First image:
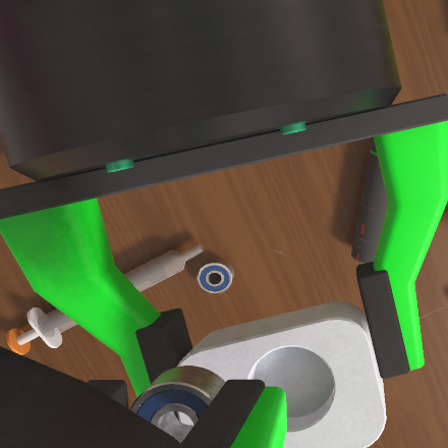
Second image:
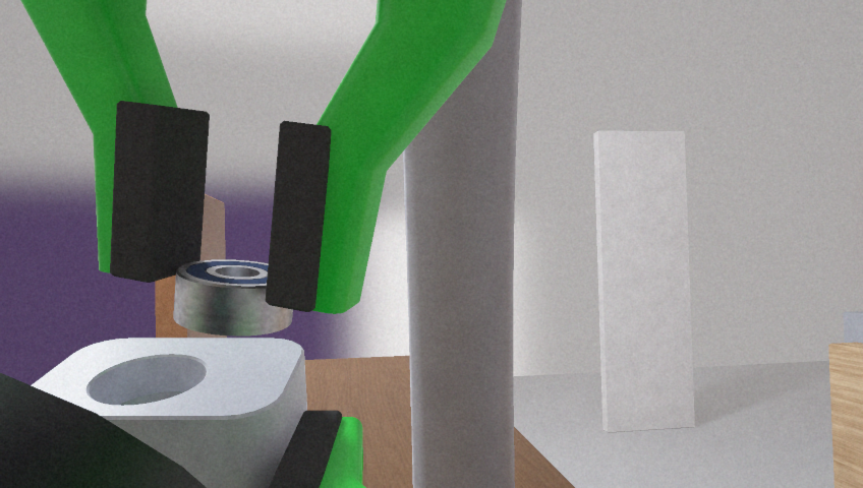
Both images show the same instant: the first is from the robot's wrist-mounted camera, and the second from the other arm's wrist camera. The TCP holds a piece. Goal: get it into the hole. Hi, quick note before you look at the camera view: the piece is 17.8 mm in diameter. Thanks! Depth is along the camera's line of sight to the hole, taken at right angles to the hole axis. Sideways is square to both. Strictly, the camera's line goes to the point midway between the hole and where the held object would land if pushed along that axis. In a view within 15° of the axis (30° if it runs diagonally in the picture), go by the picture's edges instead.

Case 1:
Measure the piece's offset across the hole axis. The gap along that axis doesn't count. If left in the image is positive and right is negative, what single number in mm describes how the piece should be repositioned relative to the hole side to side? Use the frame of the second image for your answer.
+13.8 mm
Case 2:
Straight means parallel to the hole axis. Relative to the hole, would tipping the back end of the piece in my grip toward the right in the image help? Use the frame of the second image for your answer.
No
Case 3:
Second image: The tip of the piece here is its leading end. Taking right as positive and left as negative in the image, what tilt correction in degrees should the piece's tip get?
8°
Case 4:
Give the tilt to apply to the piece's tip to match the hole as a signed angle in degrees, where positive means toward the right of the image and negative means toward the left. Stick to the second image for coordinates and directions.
+8°
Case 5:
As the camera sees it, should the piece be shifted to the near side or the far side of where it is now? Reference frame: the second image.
the far side
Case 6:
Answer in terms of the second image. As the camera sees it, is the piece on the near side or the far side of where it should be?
the near side
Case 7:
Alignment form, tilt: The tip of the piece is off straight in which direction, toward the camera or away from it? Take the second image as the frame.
The tip is off straight by 2° toward the camera.
